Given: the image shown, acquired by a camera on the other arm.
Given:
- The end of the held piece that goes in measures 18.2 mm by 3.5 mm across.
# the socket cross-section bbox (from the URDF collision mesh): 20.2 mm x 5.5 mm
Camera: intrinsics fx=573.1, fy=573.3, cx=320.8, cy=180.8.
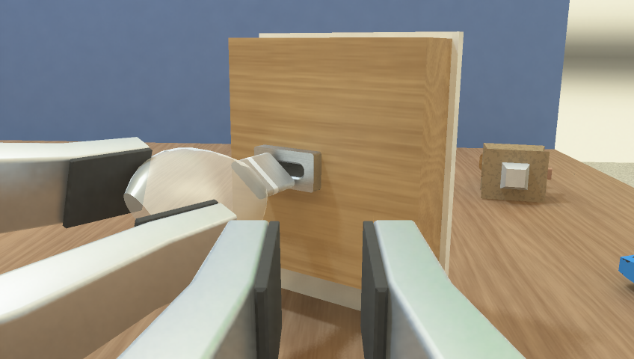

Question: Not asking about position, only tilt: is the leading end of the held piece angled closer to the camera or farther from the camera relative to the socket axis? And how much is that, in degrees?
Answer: farther, 5°
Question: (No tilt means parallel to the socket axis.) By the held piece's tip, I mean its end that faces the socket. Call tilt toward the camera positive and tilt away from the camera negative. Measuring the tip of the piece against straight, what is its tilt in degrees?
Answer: -5°
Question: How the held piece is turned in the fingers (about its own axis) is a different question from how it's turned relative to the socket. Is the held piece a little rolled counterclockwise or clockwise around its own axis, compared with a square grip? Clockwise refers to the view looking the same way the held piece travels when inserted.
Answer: clockwise
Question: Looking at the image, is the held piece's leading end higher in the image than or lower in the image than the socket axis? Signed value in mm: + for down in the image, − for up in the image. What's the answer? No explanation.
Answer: -0.1
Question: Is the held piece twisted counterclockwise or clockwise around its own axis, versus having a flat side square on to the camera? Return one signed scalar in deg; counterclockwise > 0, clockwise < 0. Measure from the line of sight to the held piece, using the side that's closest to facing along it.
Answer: +28
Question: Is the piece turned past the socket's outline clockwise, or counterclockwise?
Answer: clockwise
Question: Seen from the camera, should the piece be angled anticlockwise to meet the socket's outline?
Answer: Yes
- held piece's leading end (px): [279, 169]
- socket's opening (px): [282, 168]
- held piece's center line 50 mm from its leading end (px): [200, 196]
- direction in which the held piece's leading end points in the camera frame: [0.47, -0.19, 0.86]
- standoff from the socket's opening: 1.6 mm
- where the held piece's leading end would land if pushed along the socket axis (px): [282, 168]
